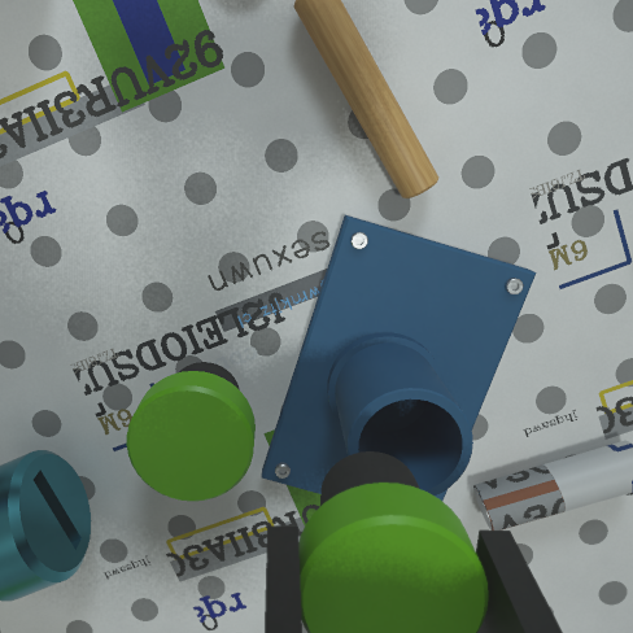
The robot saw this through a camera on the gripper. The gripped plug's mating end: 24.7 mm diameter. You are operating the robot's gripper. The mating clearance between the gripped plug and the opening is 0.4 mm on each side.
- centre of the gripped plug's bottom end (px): (369, 495)
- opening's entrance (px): (410, 447)
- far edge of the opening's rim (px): (424, 490)
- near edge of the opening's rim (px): (395, 401)
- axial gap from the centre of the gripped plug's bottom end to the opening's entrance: 7.7 mm
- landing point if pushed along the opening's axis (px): (364, 475)
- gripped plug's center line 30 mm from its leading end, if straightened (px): (396, 600)
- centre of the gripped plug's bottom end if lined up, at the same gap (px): (418, 465)
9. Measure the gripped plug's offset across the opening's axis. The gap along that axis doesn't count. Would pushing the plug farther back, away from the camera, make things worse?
Yes
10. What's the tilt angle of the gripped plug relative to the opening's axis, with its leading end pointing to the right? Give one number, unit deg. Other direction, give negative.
1
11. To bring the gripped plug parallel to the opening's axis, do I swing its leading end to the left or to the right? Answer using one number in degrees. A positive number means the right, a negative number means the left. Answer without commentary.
-1
